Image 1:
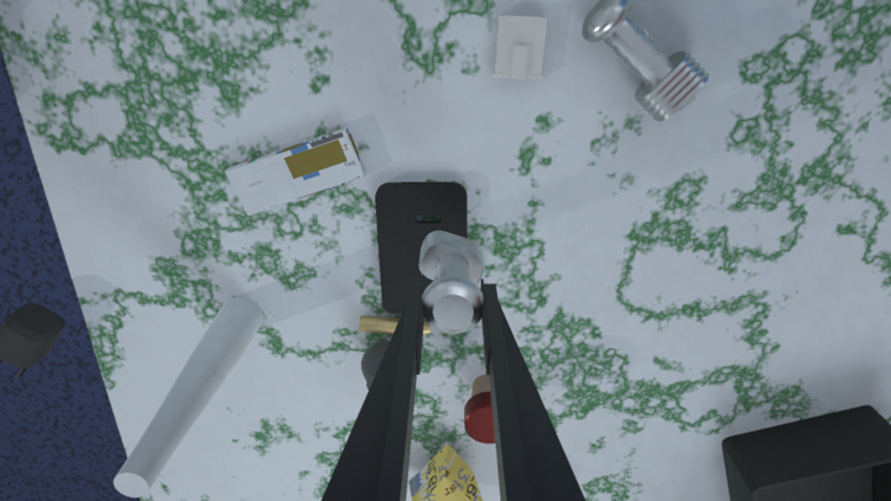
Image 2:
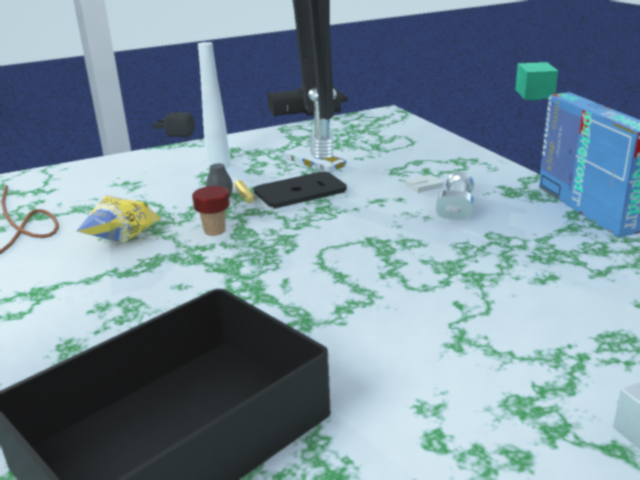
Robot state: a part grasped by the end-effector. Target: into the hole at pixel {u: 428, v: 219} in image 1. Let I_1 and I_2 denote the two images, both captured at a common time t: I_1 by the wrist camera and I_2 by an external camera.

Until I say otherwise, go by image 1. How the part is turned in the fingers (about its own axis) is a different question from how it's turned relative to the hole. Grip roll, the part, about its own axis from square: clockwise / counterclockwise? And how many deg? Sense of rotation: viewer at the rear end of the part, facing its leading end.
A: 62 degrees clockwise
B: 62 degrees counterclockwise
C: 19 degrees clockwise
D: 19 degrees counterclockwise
C

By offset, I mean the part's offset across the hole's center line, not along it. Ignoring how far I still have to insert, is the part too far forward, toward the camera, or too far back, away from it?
It's too far back.

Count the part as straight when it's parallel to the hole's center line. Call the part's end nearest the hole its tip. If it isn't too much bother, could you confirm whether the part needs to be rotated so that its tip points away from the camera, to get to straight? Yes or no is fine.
No

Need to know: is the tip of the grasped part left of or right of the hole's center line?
right

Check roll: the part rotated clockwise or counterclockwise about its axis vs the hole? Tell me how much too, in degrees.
clockwise, 19 degrees

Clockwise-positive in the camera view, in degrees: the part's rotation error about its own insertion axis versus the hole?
19°
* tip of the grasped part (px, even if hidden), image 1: [451, 249]
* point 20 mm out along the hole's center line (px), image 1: [427, 235]
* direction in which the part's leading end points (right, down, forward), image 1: [0.00, -0.37, 0.93]
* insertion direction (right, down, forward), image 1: [0.01, -0.42, 0.91]
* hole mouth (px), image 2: [320, 183]
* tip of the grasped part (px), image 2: [321, 158]
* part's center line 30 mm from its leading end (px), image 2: [321, 123]
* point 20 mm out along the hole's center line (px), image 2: [319, 162]
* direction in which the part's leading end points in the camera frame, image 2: [-0.01, 0.90, 0.44]
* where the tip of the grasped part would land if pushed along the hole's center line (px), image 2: [322, 188]
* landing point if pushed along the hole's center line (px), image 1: [451, 226]
